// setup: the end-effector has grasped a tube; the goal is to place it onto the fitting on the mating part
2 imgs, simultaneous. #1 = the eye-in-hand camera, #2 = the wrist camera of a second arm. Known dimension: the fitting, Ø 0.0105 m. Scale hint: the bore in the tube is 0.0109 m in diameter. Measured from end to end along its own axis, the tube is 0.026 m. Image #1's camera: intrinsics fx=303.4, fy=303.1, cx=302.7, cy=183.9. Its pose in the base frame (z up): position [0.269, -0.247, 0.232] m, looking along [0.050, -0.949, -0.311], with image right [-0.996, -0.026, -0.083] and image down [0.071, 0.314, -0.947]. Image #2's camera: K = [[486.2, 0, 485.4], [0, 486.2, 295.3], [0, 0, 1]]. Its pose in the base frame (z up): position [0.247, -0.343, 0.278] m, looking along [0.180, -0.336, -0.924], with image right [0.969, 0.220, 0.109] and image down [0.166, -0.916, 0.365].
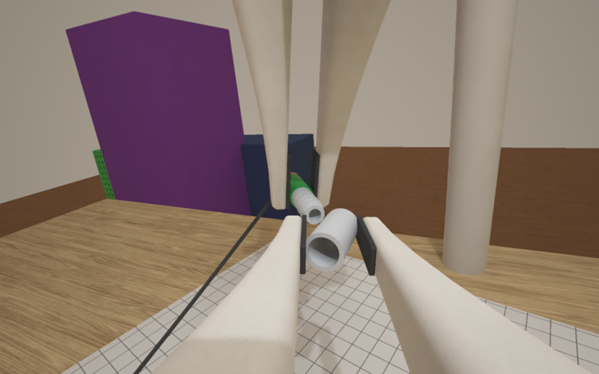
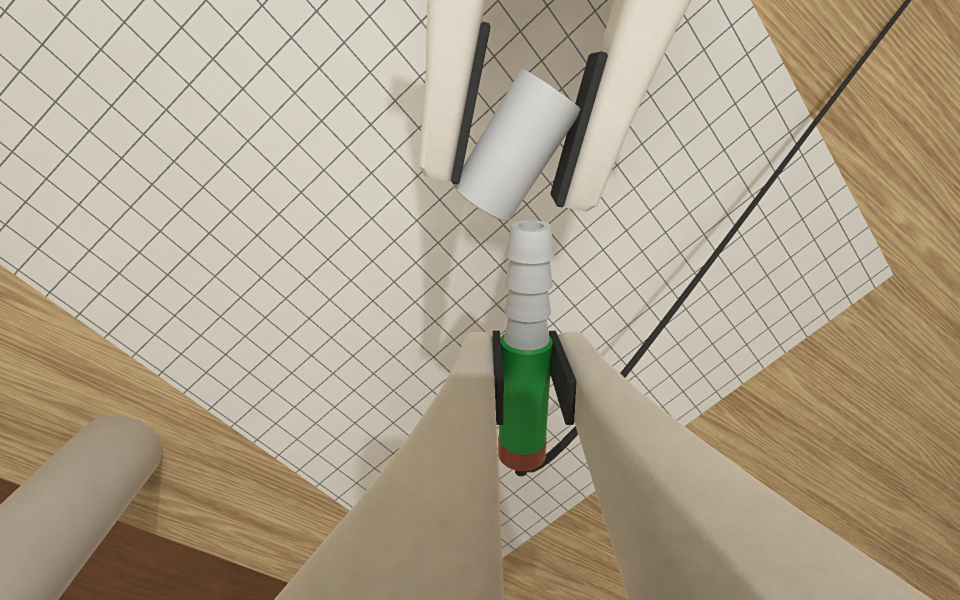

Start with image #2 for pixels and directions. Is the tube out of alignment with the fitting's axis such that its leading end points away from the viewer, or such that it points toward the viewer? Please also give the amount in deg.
4 degrees toward
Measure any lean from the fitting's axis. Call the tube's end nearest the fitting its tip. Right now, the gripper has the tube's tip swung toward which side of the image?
Left
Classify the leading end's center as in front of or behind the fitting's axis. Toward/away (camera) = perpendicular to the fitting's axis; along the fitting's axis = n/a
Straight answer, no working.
behind
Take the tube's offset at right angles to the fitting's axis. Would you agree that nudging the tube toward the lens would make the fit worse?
No
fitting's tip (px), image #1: [314, 215]
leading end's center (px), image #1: [341, 224]
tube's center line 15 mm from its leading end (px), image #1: [332, 239]
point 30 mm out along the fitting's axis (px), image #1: [337, 245]
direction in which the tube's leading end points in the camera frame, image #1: [0.36, -0.24, 0.90]
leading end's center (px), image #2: [481, 202]
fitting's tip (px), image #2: [531, 225]
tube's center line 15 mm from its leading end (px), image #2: [520, 139]
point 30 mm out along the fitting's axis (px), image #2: [537, 65]
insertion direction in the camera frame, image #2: [0.00, 0.90, 0.43]
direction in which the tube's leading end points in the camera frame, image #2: [-0.53, 0.78, 0.34]
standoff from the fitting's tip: 4.0 mm
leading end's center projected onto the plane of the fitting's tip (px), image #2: [481, 220]
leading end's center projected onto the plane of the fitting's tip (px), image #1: [338, 221]
